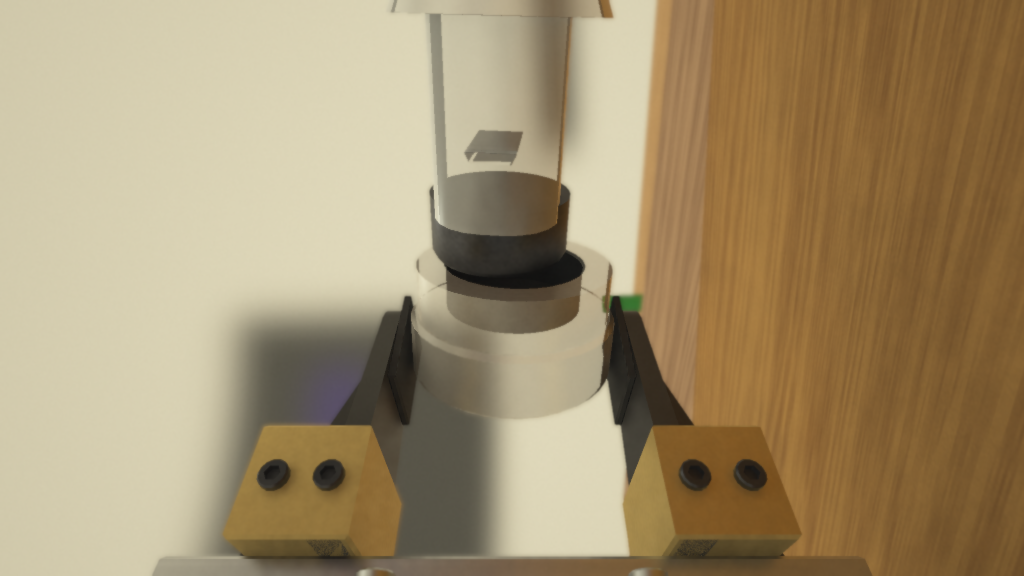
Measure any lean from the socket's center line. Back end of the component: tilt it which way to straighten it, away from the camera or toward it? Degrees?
Away from the camera, 6°
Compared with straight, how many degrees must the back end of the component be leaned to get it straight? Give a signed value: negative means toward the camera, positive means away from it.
+6°
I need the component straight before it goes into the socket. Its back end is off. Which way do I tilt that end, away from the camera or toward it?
Away from the camera.
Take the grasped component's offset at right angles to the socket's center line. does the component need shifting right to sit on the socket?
yes
